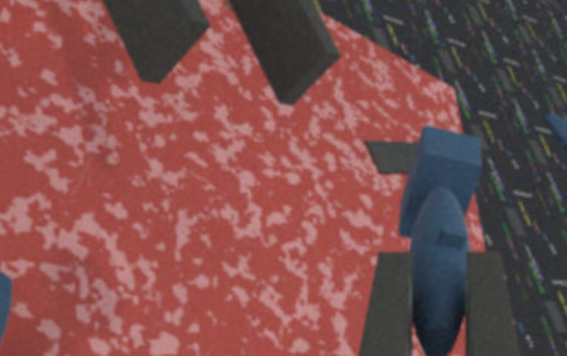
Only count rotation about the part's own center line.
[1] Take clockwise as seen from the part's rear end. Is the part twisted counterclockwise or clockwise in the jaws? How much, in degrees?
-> clockwise, 15°
